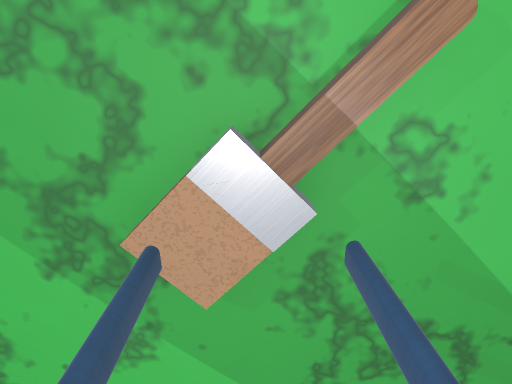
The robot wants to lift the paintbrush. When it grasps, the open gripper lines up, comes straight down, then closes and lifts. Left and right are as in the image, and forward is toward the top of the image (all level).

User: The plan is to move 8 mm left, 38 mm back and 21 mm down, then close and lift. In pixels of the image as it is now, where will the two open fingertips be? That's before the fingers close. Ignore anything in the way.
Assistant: (164, 303) and (307, 299)

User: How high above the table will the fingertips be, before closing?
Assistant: 7 mm

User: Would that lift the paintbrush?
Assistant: No.

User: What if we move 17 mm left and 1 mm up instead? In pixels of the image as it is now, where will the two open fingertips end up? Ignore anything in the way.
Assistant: (113, 261) and (300, 257)

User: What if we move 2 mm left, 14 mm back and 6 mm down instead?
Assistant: (163, 279) and (332, 275)

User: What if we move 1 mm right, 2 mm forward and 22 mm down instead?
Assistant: (176, 228) and (333, 224)

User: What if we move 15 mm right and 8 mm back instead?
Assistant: (200, 275) and (379, 271)

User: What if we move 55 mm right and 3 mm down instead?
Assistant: (302, 254) and (479, 249)
